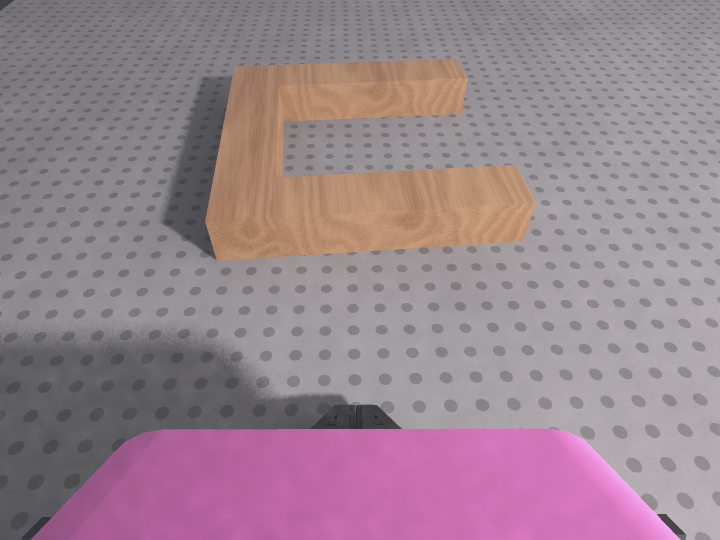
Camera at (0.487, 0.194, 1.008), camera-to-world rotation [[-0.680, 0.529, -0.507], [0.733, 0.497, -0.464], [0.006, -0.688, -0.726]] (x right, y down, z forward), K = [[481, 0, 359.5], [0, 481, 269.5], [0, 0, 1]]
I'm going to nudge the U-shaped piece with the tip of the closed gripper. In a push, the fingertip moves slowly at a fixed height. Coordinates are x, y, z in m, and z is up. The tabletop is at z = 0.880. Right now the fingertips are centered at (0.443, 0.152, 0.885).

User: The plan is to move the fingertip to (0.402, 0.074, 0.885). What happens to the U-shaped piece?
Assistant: It slides, and turns clockwise by about 5° (seen from above).
